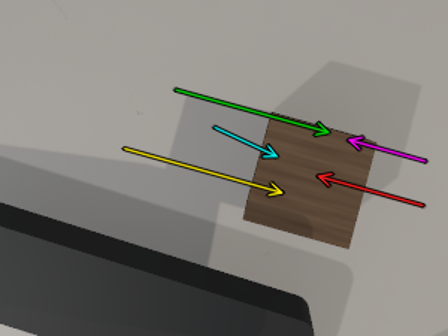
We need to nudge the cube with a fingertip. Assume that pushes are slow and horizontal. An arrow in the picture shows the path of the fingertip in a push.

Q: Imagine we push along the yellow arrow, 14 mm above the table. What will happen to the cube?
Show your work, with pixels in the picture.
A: The push goes from (124, 148) to (281, 192).
In the picture, it goes mostly right.
The center of mass is at (306, 174).
The push's line passes below the center of mass.
Pushing right, below the center of mass, turns it counterclockwise.
Answer: It slides, and turns counterclockwise by about 25° (seen from above).
